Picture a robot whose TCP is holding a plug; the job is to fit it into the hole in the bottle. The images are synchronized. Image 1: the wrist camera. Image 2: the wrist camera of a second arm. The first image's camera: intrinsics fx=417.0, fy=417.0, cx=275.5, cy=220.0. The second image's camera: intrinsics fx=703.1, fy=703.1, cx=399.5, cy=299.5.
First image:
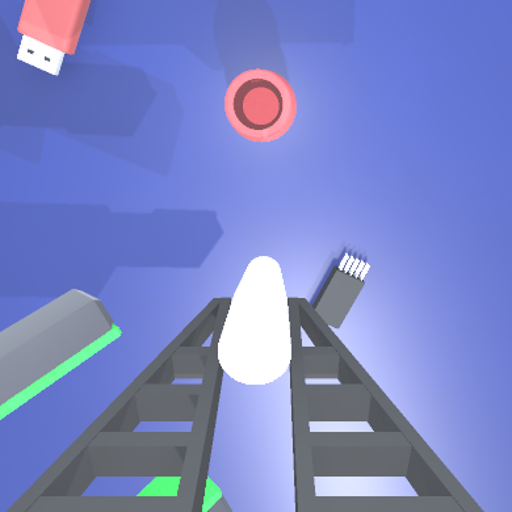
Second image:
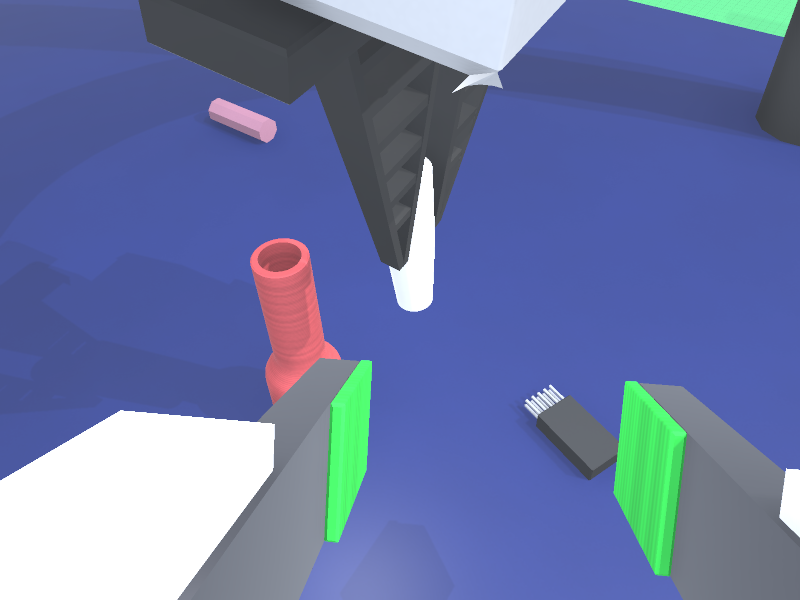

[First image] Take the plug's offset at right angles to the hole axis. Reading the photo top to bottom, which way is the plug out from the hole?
Toward the bottom
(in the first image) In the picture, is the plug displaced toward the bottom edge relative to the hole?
Yes
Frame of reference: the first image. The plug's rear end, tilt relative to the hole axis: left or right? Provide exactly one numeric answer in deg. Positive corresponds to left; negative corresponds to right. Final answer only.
2
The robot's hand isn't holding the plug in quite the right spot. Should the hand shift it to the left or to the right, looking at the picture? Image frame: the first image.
It should shift it to the left.
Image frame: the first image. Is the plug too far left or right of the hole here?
right
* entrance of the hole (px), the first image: (258, 104)
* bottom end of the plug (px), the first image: (263, 272)
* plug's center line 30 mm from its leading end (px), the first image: (257, 330)
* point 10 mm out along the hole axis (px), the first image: (257, 103)
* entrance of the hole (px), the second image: (279, 256)
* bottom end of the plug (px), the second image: (414, 298)
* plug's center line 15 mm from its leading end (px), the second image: (410, 251)
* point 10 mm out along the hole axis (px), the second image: (273, 227)
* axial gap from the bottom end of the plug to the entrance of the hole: 3.0 mm
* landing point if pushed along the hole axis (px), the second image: (415, 307)
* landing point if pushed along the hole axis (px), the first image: (263, 268)
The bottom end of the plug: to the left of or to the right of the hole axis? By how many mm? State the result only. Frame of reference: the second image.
right, 32.0 mm
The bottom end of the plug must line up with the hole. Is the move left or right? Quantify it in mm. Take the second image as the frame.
left, 32.0 mm
